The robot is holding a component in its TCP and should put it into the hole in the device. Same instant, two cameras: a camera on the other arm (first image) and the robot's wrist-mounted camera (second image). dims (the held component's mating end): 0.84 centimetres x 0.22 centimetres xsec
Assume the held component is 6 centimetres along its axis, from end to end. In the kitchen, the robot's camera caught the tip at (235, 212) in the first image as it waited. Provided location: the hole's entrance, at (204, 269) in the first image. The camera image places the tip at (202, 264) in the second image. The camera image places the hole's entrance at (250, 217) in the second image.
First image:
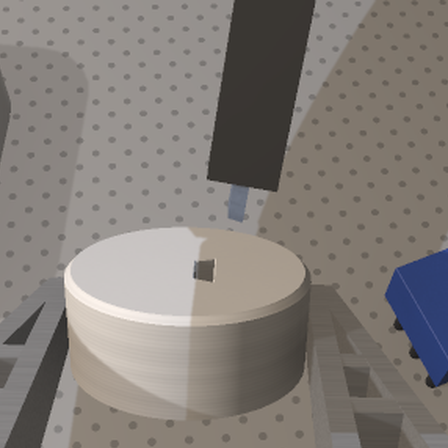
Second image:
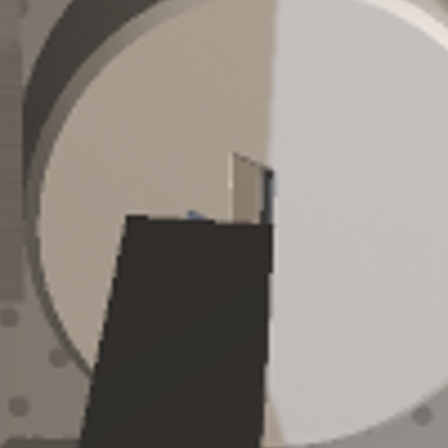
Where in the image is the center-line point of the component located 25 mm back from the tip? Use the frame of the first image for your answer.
(267, 33)

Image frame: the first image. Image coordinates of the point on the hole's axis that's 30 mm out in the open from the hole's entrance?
(206, 61)

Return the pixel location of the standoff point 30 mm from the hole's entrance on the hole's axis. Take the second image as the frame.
(302, 396)

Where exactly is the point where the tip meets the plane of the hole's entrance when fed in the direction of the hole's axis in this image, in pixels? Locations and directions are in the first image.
(233, 270)

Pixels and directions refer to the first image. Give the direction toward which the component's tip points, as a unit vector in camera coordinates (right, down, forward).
[-0.18, 0.86, 0.48]

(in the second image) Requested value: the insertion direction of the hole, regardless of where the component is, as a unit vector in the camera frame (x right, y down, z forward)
[-0.17, -0.55, 0.82]

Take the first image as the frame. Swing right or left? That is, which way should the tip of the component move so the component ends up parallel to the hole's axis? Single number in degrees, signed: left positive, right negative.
-8

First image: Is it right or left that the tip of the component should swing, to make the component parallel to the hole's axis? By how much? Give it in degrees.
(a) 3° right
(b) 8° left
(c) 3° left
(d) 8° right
d

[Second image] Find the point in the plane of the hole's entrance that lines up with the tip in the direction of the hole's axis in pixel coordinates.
(190, 215)

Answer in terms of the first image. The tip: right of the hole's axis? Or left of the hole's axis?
Right

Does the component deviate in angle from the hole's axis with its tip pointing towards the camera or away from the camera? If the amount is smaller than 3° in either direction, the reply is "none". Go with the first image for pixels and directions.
none

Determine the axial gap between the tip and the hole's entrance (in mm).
9.1 mm

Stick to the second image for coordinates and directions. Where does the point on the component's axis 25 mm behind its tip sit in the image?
(181, 423)

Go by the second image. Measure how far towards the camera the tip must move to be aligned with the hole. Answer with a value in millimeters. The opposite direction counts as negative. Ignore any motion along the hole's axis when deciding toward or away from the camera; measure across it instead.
-1.3

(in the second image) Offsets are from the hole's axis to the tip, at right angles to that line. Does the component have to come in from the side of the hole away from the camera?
No
